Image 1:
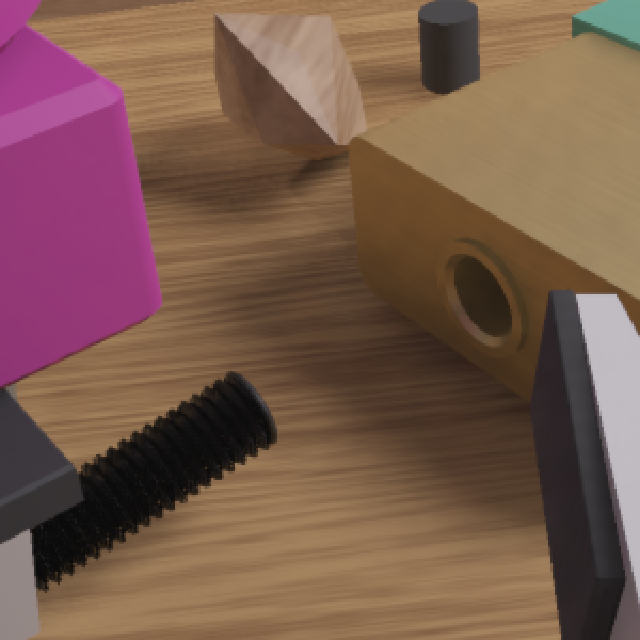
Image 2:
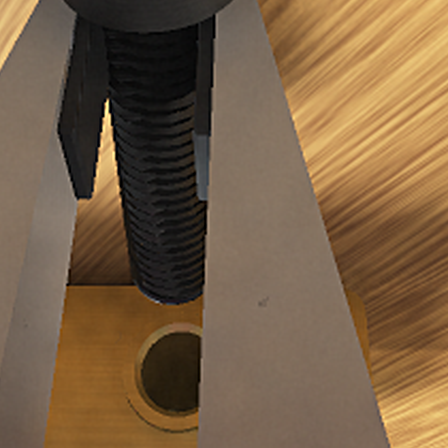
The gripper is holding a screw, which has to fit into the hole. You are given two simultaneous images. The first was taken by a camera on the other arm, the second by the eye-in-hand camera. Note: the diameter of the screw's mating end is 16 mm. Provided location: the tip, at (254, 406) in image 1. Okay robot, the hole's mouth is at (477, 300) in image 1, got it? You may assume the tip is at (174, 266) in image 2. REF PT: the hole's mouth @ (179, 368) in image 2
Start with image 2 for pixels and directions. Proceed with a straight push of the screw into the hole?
Not yet. Tilt the screw's back end 6.1 degrees toward the viewer, pivoting on its tip. Move the screw 1.8 mm to the left and 1.5 mm away from the viewer. Then push it straight in.
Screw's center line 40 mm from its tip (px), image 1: (65, 526)
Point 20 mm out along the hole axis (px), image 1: (398, 343)
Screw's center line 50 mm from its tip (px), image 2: (159, 70)
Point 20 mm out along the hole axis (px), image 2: (174, 331)
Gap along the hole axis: 51.7 mm
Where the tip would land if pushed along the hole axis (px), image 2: (188, 373)
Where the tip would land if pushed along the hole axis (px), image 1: (470, 291)

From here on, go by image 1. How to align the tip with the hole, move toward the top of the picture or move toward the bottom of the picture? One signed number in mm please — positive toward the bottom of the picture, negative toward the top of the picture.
+2.2
